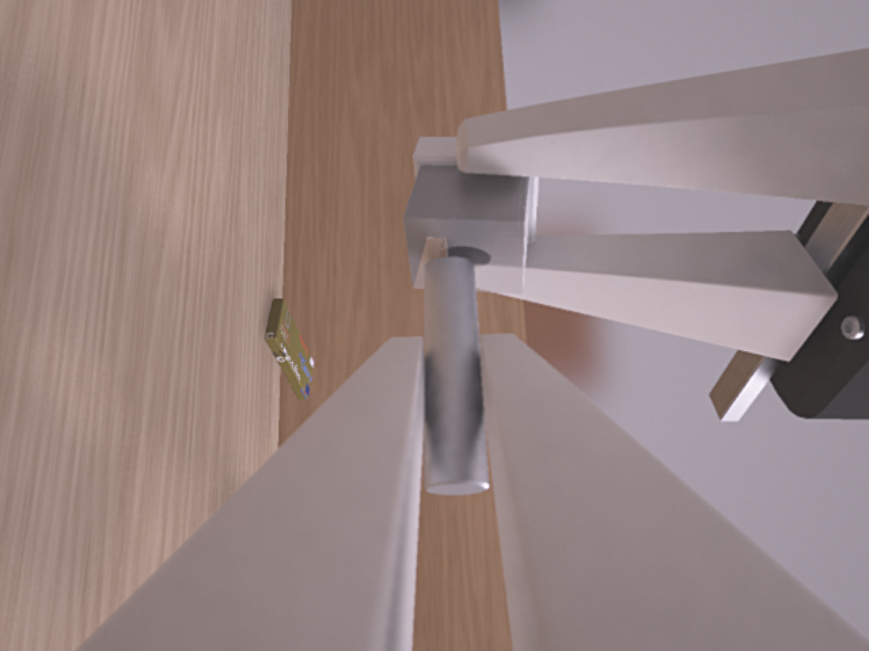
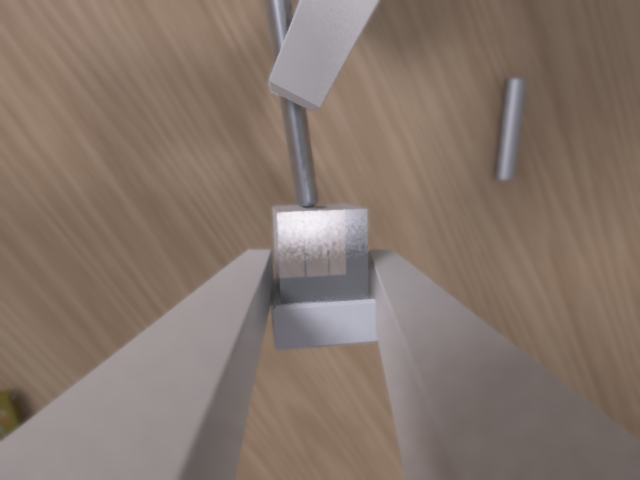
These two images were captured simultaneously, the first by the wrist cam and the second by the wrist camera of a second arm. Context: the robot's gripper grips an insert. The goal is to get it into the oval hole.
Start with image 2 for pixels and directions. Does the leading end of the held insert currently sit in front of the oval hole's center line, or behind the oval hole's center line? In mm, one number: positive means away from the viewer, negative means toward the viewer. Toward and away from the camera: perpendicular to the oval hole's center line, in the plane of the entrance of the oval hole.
2.7
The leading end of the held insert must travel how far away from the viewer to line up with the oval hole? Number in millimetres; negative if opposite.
-2.7
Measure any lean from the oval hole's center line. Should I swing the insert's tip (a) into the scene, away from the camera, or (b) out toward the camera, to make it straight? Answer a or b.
b
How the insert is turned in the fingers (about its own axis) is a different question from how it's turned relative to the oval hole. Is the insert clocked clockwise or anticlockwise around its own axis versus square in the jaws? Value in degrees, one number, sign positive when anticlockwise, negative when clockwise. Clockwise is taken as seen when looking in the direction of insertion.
0
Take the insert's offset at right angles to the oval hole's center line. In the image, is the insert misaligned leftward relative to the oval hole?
Yes
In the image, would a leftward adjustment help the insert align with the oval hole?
No
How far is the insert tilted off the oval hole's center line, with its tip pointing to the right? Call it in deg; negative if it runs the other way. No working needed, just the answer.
6
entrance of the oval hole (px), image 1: (465, 257)
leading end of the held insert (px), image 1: (449, 264)
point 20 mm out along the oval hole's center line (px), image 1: (448, 337)
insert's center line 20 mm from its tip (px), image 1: (452, 354)
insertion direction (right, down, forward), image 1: [0.16, -0.72, 0.67]
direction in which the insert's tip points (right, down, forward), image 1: [-0.01, -0.81, 0.59]
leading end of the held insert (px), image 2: (307, 202)
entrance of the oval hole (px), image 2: (315, 207)
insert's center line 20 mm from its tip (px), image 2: (293, 105)
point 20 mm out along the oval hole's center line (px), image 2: (311, 108)
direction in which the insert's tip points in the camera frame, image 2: [0.14, 0.94, 0.32]
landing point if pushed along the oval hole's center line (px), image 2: (307, 206)
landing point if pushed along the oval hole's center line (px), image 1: (449, 261)
